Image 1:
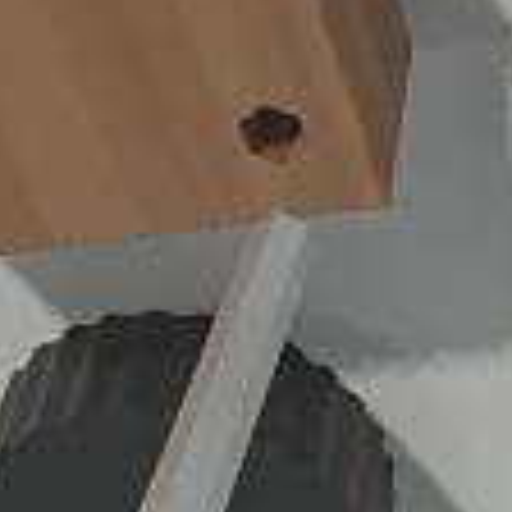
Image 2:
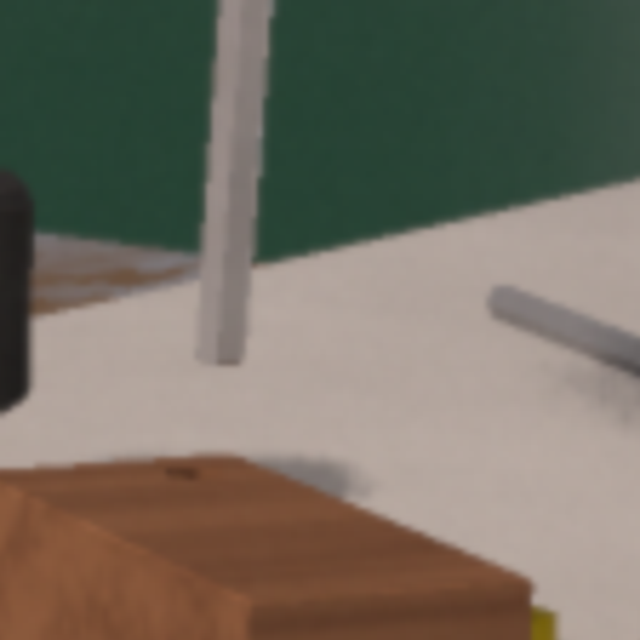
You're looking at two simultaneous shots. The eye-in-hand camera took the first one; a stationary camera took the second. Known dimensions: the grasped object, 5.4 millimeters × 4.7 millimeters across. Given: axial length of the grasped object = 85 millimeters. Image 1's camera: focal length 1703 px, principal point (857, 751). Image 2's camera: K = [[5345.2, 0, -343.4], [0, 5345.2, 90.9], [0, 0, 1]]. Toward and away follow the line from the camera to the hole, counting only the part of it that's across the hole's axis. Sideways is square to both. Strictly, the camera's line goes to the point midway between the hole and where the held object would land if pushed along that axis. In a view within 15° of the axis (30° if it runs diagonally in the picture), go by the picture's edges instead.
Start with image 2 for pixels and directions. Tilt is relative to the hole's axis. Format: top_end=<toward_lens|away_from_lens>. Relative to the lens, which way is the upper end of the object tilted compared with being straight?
top_end=toward_lens

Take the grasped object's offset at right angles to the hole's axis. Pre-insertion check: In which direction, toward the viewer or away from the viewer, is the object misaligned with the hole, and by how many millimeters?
Away from the viewer, 2.5 mm

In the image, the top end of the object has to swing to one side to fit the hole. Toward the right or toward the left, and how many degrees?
Toward the left, 2°

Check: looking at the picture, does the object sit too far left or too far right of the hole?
Too far right
